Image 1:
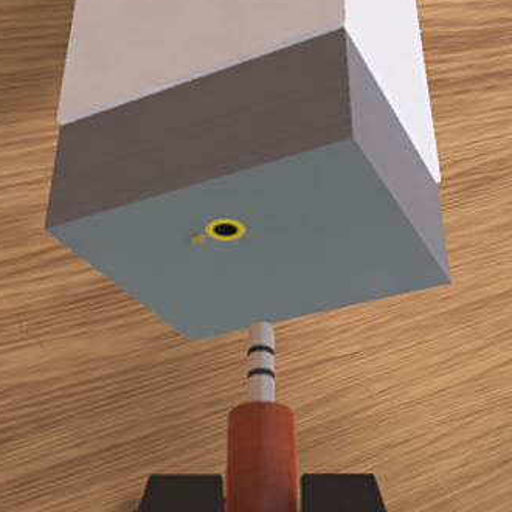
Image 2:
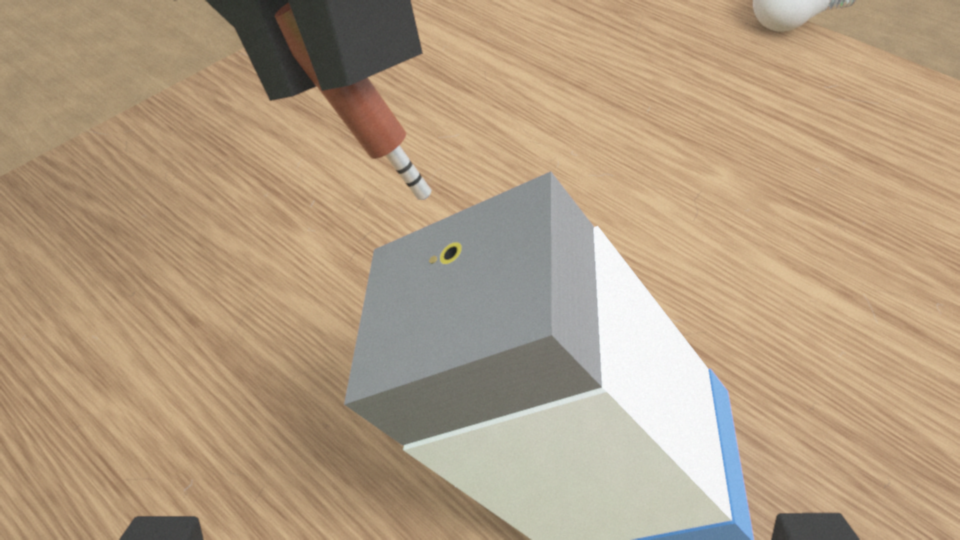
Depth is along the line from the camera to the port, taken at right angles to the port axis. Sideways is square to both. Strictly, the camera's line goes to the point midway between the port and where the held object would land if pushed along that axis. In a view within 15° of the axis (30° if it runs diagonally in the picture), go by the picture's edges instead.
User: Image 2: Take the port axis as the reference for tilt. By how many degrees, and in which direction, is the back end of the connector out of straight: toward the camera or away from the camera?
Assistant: 3.7°, away from the camera
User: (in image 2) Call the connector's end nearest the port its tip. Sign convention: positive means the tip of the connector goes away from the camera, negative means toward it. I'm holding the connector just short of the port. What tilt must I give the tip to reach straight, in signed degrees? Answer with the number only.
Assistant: 3.7
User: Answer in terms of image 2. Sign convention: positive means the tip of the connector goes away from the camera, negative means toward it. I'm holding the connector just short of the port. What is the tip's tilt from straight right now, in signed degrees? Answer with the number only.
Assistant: -3.7
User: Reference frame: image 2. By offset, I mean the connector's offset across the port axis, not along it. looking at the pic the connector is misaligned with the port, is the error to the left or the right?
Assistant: to the right
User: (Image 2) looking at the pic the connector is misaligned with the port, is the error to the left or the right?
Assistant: to the right
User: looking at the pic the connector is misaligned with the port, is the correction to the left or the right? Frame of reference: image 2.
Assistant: to the left
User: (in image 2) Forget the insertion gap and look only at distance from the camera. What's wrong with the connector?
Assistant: Too close to the camera.
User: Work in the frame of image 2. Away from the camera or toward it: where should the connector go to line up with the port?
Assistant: Away from it
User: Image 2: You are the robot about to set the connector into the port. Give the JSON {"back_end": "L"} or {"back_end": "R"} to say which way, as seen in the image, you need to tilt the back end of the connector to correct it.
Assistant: {"back_end": "L"}
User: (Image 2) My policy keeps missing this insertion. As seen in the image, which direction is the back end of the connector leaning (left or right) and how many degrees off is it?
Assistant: Right, 7.1 degrees
